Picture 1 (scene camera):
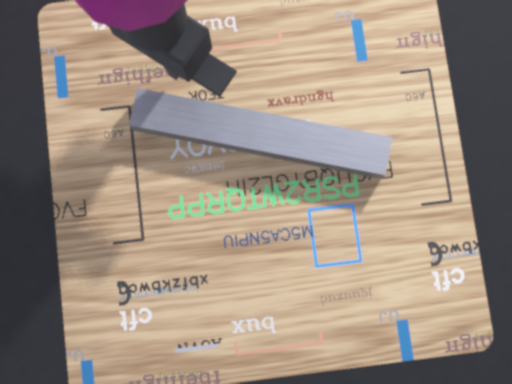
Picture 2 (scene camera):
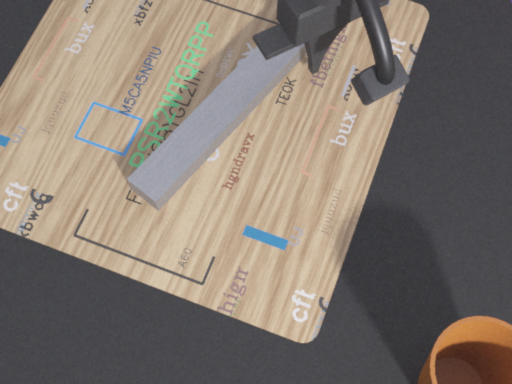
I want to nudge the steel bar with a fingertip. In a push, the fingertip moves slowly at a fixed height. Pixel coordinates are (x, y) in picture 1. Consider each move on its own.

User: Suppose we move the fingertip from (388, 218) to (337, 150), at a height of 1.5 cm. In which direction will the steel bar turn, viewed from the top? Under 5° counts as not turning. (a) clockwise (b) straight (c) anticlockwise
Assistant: c

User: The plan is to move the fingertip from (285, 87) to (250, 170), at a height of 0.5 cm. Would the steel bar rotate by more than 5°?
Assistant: Yes

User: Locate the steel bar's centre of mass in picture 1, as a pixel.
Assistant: (260, 133)

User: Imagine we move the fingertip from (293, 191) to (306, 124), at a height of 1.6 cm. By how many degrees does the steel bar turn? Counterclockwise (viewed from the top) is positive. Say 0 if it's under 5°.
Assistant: 17

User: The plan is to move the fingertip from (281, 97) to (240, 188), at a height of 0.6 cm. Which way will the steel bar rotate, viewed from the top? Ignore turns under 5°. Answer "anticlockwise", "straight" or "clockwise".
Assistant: clockwise

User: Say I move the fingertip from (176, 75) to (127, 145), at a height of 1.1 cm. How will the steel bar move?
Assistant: It slides, and turns counterclockwise by about 20° (seen from above).

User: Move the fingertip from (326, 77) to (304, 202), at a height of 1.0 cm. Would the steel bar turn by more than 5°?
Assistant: Yes.

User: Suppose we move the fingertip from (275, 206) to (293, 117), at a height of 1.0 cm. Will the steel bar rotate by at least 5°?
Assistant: Yes.

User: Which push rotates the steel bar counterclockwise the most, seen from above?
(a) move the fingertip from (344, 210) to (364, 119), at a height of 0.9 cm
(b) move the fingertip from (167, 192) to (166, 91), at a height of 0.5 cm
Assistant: (a)

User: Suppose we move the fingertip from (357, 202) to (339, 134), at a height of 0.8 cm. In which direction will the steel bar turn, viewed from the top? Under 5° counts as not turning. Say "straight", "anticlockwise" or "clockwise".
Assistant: anticlockwise

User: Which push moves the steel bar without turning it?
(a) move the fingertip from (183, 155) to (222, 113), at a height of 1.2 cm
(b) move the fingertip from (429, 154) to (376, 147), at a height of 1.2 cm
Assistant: (b)
